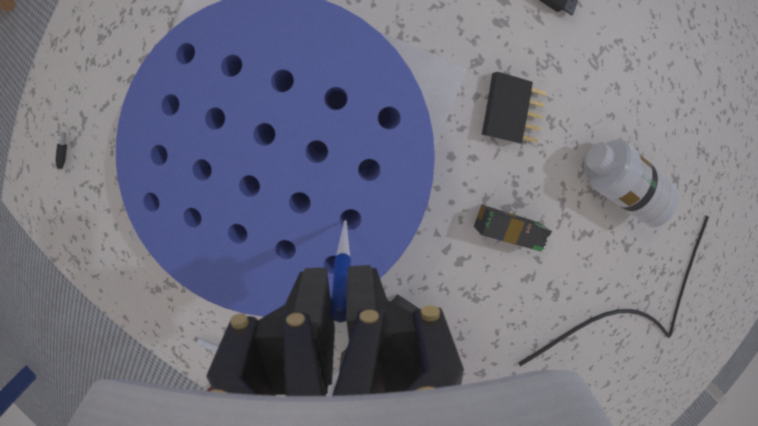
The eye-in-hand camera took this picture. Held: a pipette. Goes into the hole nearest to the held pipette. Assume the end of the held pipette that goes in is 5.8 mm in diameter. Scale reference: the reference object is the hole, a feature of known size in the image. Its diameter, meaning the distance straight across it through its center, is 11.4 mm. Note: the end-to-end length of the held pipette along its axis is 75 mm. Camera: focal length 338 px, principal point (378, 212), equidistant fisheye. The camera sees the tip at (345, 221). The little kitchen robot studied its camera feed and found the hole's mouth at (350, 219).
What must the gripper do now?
Swing the pipette's back end 2 deg right and 4 deg toward the camera, pivoting on its tip. Move the pipette 2.8 mm right. Then push it straight in.
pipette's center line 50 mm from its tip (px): (342, 274)
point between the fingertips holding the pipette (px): (341, 299)
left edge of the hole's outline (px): (339, 220)
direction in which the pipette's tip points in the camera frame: [-0.07, -0.37, 0.92]
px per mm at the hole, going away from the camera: 1.8
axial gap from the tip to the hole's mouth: 2.6 mm
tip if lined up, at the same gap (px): (350, 221)
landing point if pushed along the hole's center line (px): (345, 219)
